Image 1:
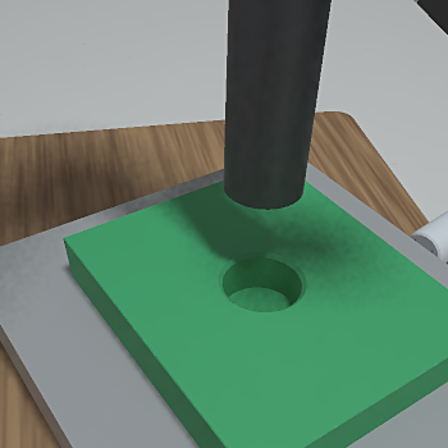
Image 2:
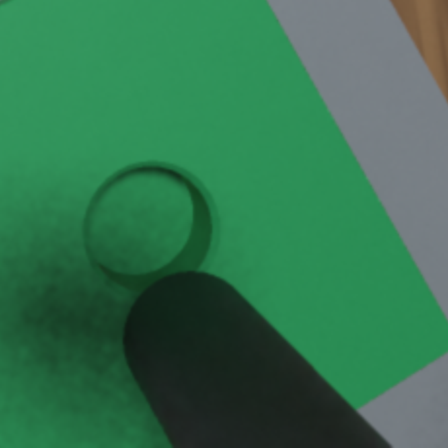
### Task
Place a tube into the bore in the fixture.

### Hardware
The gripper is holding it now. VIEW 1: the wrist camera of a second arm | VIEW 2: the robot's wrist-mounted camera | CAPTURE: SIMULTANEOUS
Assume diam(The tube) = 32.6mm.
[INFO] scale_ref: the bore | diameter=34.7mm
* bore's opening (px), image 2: (152, 231)
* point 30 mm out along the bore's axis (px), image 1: (268, 223)
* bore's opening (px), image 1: (262, 280)
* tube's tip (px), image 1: (263, 186)
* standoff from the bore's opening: 35.3 mm
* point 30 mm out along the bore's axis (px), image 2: (182, 259)
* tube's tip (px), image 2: (189, 338)
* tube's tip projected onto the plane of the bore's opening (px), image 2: (153, 295)
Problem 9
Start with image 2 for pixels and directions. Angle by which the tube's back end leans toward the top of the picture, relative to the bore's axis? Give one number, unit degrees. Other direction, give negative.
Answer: -2
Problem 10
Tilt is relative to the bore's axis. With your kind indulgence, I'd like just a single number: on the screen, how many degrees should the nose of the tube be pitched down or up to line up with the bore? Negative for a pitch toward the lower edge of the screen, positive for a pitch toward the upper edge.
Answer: -2°
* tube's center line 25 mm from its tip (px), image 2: (221, 381)
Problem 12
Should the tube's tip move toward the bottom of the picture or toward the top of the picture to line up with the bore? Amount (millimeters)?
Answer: up, 17.4 mm
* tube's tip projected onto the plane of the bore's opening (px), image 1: (257, 254)
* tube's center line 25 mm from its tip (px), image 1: (268, 126)
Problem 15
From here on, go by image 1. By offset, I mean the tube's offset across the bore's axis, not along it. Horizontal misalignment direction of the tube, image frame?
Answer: left
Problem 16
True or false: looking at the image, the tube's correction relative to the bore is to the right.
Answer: True
